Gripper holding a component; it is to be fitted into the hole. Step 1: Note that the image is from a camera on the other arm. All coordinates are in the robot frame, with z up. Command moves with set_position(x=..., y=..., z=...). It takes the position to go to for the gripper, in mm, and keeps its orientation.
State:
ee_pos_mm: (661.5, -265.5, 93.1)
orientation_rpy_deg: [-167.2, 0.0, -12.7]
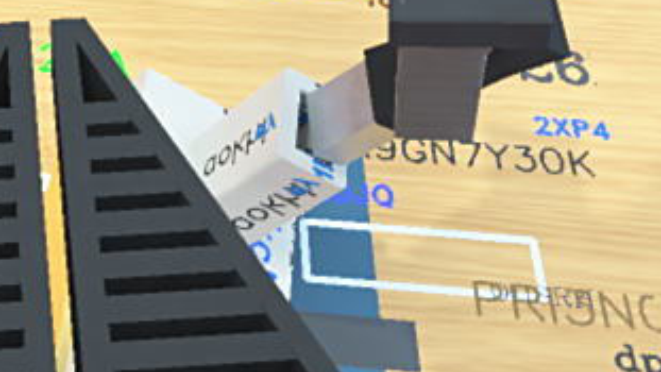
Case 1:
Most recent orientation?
[-167.2, 0.0, -12.7]
